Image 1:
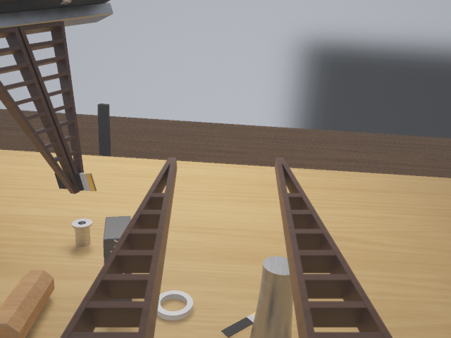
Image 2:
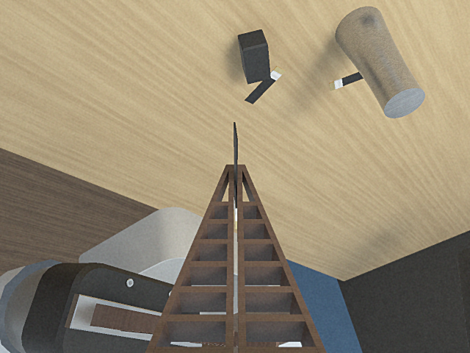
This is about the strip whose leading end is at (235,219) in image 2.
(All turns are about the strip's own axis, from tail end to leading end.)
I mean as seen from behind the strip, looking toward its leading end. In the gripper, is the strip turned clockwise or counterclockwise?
counterclockwise
